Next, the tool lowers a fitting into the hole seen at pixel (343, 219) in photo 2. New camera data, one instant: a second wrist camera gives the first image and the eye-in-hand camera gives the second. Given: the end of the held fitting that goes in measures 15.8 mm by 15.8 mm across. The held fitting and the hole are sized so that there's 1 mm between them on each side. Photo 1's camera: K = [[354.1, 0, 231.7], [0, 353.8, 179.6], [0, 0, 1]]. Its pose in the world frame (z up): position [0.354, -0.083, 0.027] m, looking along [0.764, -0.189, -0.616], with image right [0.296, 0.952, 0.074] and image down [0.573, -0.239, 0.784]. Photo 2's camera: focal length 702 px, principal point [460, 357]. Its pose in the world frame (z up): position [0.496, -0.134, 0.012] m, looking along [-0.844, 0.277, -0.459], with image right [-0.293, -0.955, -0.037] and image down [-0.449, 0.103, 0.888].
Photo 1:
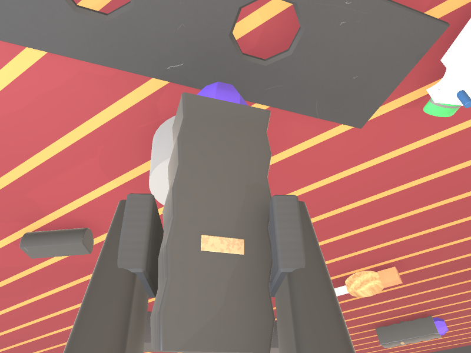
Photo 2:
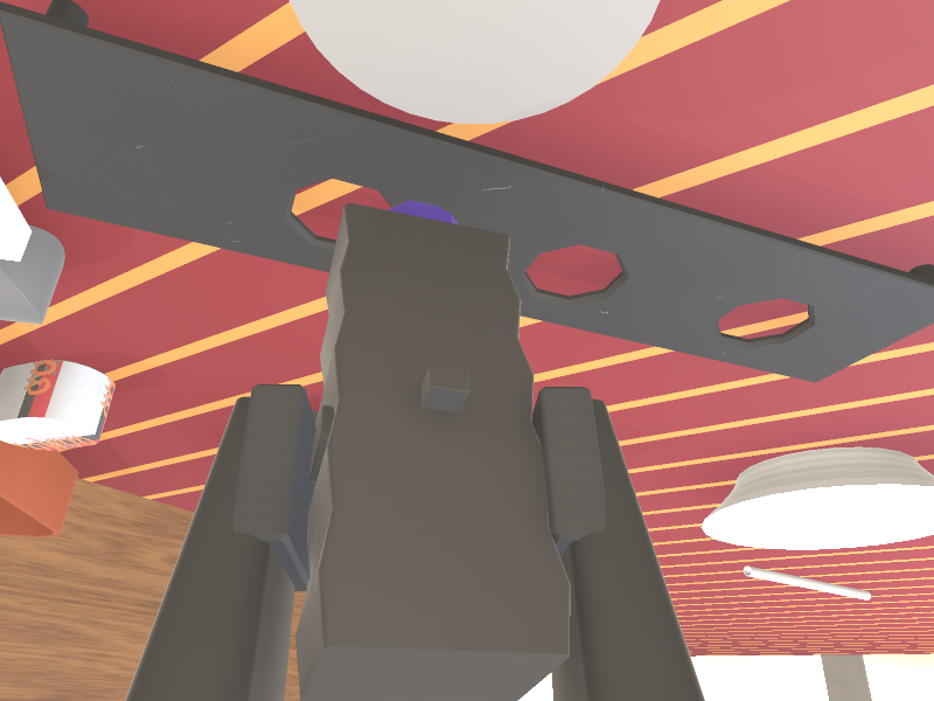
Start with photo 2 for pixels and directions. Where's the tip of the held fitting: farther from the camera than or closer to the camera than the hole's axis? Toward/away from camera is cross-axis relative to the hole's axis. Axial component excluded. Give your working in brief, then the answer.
Photo 2: tip at [413, 227], hole at [343, 219]
Photo 1: tip at [220, 93], hole at [266, 32]
Let g be the gap along the axis, d the offset away from photo 2's camera, and s the offset to the right in photo 2
s ≈ 11.5 mm
In photo 2 it looks -0.7 mm out along the axis: 0.79 g + 0.61 d - 0.03 s = -0.7
In photo 1 it looks 11.7 mm out along the axis: 0.51 g - 0.76 d - 0.4 s = 11.7
Solving: g = 10.6 mm, d = -14.3 mm
Final answer: closer
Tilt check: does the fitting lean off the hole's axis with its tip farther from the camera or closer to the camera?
farther
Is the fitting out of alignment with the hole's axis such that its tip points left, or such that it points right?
left
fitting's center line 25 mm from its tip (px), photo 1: [216, 172]
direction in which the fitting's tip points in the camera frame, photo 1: [0.03, -0.91, 0.42]
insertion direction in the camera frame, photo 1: [-0.07, -0.78, 0.62]
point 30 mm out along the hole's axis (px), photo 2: [322, 373]
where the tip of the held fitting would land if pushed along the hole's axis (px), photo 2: [418, 174]
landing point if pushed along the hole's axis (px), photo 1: [218, 71]
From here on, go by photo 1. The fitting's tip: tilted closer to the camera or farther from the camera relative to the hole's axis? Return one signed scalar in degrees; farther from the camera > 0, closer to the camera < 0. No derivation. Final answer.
-13
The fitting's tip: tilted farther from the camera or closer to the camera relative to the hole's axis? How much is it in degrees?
13° closer
